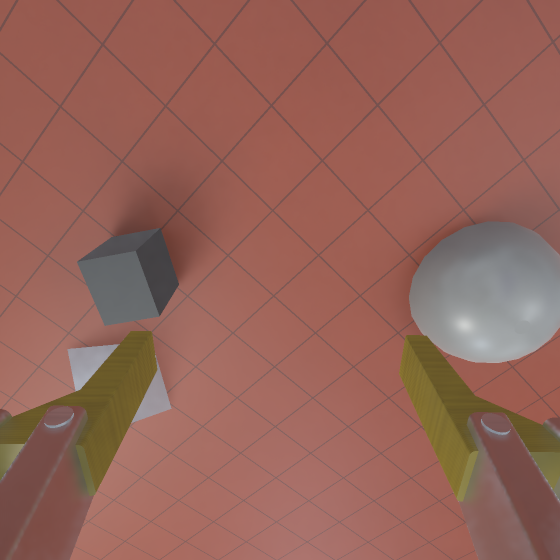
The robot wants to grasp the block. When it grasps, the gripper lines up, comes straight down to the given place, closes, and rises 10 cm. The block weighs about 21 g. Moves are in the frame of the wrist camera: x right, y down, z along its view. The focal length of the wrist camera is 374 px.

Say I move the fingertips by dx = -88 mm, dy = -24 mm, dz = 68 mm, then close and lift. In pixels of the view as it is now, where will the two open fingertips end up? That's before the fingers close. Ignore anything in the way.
(9, 268) and (157, 270)

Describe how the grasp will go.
A finger hits the block on the way in.
